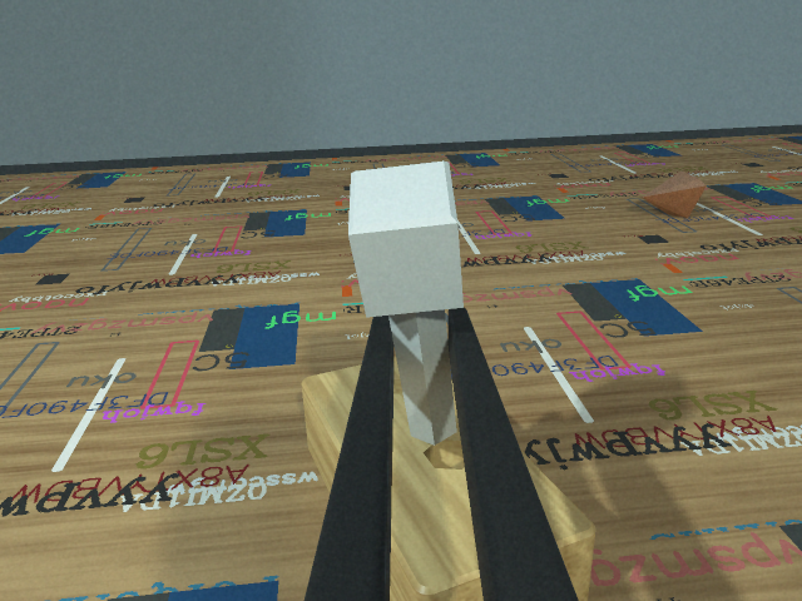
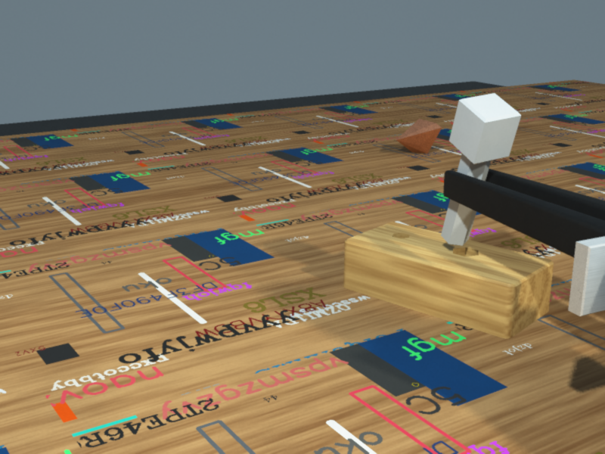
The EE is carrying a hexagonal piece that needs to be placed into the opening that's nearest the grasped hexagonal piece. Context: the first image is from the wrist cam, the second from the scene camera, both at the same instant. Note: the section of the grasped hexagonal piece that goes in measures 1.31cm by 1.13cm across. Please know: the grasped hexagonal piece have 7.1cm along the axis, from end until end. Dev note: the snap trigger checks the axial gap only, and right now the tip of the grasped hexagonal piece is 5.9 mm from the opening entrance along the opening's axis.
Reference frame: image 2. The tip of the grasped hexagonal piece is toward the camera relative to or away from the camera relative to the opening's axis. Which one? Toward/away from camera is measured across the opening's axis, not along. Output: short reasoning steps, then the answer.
Image 2: bottom at (454, 238), opening at (465, 251)
Image 1: bottom at (433, 425), opening at (449, 454)
Let g be the gap along the axis, d the offset away from image 2's camera, and s the offset to the right in image 2
s ≈ -5.5 mm
In image 2 it looks 5.8 mm out along the axis: 0.95 g + 0.33 d = 5.8
In image 1 it looks -4.1 mm across the axis (right is positive): 0.57 d + 0.82 s = -4.1
Solving: g = 5.9 mm, d = 0.7 mm
So: Away
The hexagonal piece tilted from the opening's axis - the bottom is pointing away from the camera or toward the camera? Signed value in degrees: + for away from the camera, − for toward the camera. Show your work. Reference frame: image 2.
If it were straight, the hexagonal piece would be seen about 72° from end-on
It's seen about 53° from end-on
Its upper end leans 72 - 53 = 19° toward the camera, so its bottom points away from the camera
So: 19
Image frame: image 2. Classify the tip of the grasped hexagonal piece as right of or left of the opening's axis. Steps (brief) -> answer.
Bottom at (454, 238), opening at (465, 251)
Gap along the axis ≈ 5.9 mm
Pushed straight in, it lands at (453, 250)
Its miss has a component of 12.1 px left
Scale that way ≈ 2.19 px/mm
Offset = 12.1 / 2.19 = 5.5 mm
So: Left
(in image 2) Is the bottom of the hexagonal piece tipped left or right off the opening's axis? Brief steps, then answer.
Bottom at (454, 238)
50 mm back along its center line: (478, 148)
If it were straight, that would be at (461, 132)
The difference has a component of 18.1 px right
At about 2.34 px/mm, that's 18.1 / 2.34 = 7.7 mm
Its upper end leans asin(7.7 / 50) = 9° that way, so its bottom points left
So: Left
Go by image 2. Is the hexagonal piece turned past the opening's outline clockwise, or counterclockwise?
clockwise
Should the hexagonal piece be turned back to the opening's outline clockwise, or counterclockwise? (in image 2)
counterclockwise
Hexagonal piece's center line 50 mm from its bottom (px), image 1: (412, 279)
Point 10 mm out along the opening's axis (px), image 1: (449, 420)
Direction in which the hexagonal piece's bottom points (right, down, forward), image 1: [0.11, 0.71, 0.70]
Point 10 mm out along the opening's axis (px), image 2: (467, 231)
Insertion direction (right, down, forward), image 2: [-0.01, 0.95, 0.31]
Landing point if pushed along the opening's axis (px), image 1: (433, 444)
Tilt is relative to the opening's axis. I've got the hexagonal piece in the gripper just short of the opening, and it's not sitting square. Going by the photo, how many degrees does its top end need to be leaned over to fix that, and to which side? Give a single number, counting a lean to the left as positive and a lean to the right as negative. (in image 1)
-4°
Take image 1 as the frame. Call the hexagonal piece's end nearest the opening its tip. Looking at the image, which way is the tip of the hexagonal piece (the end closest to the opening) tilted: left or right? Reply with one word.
right
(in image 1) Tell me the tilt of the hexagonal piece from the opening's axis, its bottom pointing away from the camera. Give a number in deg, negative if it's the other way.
21
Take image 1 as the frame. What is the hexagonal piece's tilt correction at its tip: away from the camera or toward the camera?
The tip needs 21° toward the camera.
